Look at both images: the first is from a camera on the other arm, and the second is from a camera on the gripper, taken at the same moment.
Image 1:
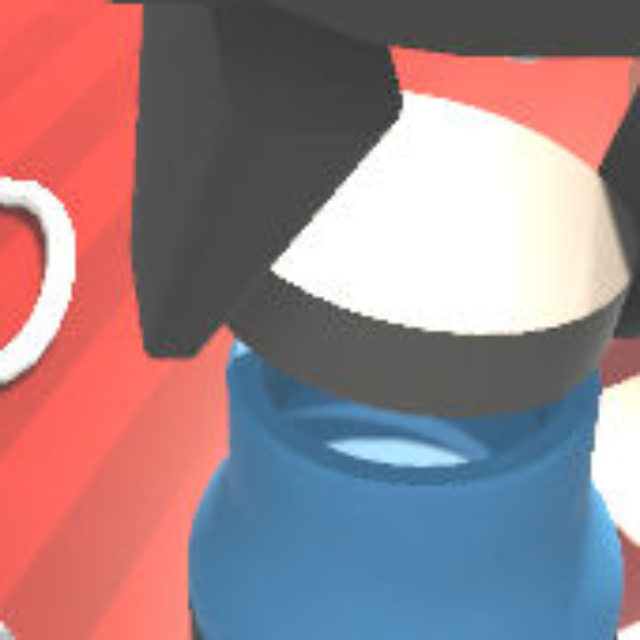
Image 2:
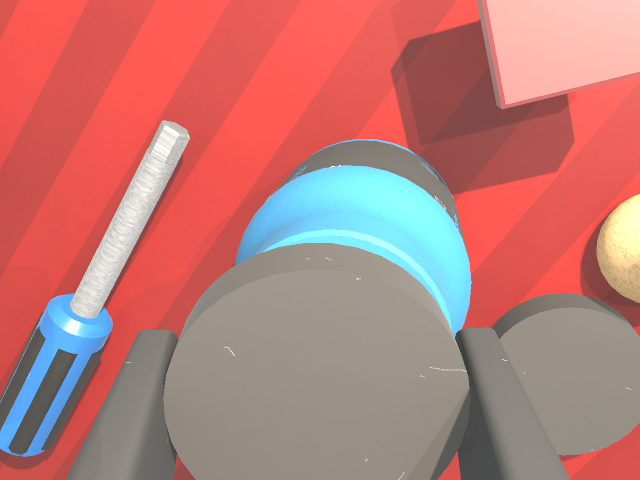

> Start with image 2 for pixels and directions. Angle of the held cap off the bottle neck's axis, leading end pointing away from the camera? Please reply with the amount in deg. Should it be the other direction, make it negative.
-1
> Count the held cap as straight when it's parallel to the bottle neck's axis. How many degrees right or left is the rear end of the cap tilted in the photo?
9° right.
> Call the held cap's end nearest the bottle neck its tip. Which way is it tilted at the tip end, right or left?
left
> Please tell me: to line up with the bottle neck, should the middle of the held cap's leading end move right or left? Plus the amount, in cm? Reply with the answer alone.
0.18 cm right
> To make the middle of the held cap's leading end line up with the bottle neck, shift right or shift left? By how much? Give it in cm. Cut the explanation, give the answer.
0.18 cm right
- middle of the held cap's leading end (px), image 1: (402, 278)
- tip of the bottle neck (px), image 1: (412, 363)
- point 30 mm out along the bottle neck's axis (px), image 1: (422, 153)
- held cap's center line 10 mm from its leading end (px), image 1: (418, 209)
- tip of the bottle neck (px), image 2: (334, 341)
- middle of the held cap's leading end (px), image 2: (316, 371)
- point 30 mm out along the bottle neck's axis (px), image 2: (312, 426)
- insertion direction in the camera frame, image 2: [0.14, -0.29, 0.95]
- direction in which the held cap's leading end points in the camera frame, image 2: [-0.01, -0.35, 0.94]
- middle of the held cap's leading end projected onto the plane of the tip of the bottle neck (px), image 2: (326, 340)
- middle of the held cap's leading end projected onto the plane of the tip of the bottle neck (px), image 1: (398, 364)
